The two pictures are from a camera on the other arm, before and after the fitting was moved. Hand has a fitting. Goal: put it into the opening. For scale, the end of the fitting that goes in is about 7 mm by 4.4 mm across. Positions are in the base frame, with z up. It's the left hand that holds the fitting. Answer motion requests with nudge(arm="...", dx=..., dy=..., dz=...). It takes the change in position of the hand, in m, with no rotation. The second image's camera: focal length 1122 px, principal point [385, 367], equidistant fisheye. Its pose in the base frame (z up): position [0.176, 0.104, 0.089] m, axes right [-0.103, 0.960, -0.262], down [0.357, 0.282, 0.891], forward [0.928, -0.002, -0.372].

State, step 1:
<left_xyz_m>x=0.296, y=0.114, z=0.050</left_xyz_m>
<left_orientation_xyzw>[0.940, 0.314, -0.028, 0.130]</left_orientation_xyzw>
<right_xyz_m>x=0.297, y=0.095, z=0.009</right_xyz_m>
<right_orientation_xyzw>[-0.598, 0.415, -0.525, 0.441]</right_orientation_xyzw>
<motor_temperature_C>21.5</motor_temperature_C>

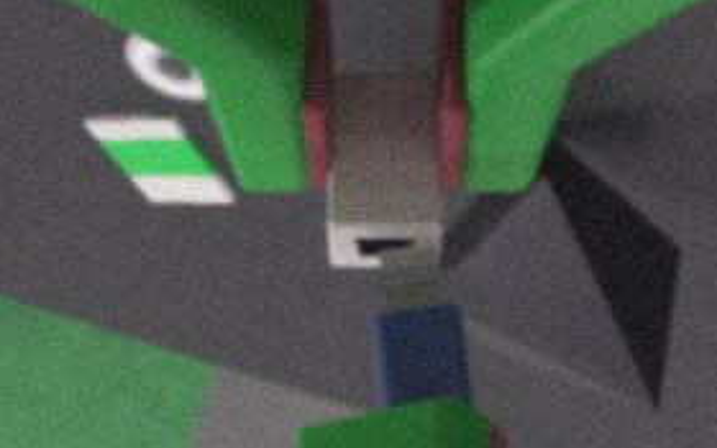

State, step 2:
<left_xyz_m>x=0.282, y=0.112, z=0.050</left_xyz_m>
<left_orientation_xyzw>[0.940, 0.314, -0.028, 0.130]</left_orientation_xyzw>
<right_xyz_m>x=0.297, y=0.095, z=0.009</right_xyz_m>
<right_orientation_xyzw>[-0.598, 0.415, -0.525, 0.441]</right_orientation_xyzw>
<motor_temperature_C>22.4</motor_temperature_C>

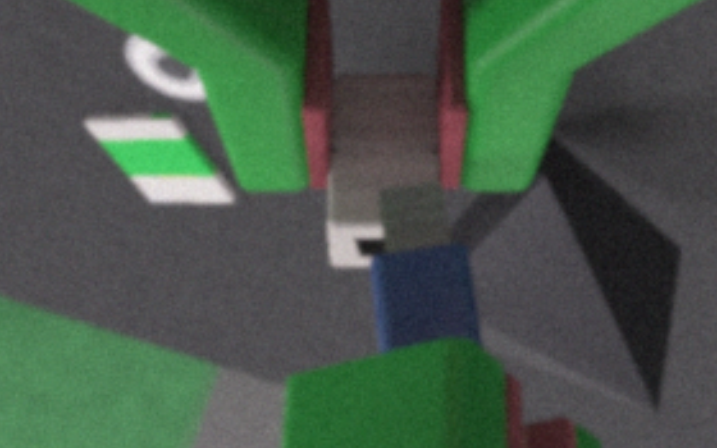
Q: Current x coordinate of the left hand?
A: 0.282 m
